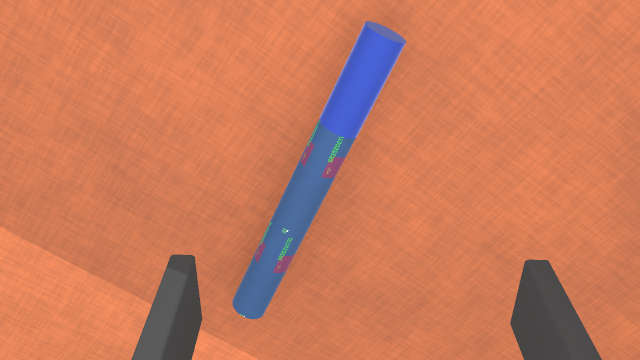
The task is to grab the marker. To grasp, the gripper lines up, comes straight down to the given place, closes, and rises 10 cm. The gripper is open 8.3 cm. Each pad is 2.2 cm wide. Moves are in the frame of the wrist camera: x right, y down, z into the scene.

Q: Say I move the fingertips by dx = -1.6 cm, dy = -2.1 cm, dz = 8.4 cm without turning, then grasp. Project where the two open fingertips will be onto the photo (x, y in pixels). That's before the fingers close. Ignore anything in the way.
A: (201, 197) and (406, 200)

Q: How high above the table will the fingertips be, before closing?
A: 1.2 cm

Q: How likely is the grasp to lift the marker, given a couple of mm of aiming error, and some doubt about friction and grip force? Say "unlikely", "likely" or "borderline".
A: unlikely
